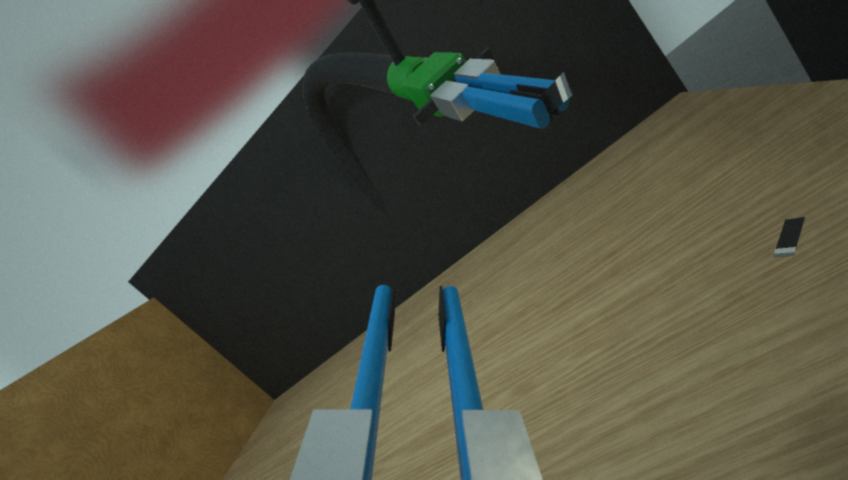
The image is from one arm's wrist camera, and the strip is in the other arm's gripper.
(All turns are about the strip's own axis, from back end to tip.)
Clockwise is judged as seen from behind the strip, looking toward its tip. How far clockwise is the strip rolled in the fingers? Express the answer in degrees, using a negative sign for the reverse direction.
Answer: -21
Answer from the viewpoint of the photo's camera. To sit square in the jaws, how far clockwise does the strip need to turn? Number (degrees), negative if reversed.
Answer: -21
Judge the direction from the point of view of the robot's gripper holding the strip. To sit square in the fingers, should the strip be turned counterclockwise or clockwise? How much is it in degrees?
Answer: 21° clockwise
